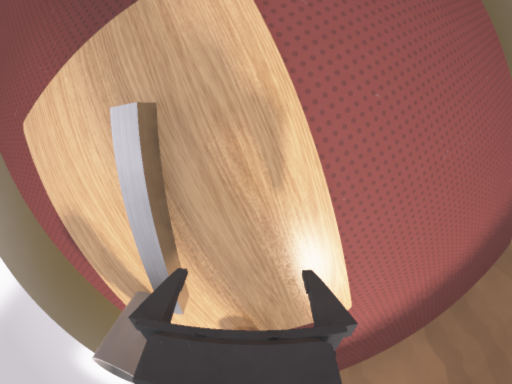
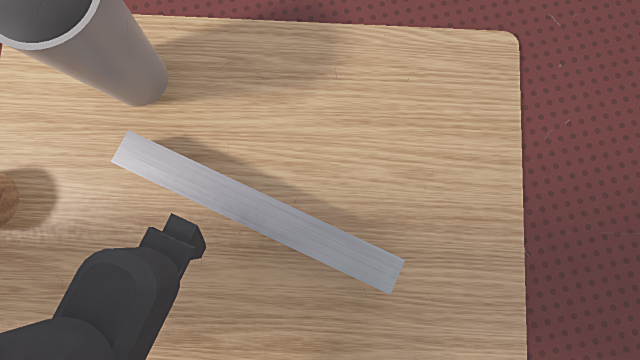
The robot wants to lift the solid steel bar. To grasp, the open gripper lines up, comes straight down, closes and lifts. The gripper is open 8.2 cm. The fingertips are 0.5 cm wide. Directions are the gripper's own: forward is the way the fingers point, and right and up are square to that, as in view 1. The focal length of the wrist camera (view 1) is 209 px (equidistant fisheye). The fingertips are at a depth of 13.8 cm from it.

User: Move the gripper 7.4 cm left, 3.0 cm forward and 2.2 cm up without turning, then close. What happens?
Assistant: It's held firmly, and lifts cleanly.

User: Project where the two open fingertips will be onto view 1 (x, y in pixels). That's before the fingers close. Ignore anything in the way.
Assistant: (119, 221) and (203, 225)
